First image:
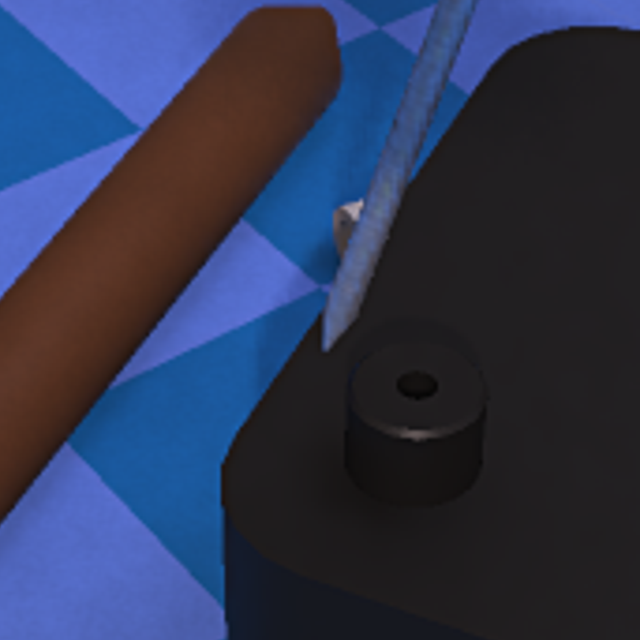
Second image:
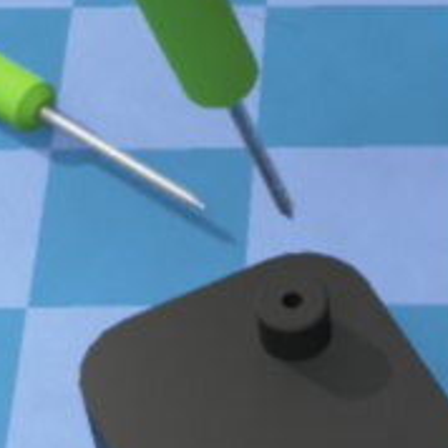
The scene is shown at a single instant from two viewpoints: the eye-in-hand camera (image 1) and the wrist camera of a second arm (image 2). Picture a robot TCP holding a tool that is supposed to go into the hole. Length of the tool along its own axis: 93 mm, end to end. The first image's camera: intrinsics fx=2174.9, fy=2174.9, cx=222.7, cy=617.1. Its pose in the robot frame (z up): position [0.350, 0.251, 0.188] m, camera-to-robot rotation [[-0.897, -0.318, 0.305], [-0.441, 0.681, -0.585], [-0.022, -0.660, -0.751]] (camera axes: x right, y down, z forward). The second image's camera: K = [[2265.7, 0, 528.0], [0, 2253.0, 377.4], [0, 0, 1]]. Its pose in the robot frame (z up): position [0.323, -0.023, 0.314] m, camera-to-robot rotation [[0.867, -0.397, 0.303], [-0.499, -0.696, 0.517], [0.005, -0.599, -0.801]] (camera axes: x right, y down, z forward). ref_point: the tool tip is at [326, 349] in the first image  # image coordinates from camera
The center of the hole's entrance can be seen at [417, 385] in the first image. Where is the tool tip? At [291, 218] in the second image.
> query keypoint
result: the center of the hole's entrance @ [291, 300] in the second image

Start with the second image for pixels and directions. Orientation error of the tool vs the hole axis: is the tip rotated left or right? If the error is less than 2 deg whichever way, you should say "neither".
Right
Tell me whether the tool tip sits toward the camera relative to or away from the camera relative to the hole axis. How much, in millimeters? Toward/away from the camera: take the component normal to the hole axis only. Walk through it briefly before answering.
The second image: tip at [291, 218], hole at [291, 300]
The first image: tip at [326, 349], hole at [417, 385]
Let g be the gap along the axis, d the offset away from the second image's camera, and s the offset to the right in the second image
s ≈ 1.2 mm
In the second image it looks 10.4 mm out along the axis: 0.63 g + 0.78 d = 10.4
In the first image it looks 2.0 mm out along the axis: 0.74 g - 0.51 d + 0.45 s = 2.0
Solving: g = 7.2 mm, d = 7.5 mm
=> Away, 7.5 mm
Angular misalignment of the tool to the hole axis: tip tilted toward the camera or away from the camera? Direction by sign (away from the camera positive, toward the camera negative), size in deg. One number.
12
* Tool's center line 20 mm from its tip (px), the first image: [424, 88]
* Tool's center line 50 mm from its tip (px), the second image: [186, 7]
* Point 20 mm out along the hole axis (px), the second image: [278, 197]
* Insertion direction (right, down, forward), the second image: [-0.01, 0.60, 0.80]
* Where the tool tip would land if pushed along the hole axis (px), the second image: [295, 254]
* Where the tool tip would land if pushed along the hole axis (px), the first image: [324, 430]
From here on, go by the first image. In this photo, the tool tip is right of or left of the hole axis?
Left
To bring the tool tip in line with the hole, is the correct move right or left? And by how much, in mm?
Right, 6.0 mm
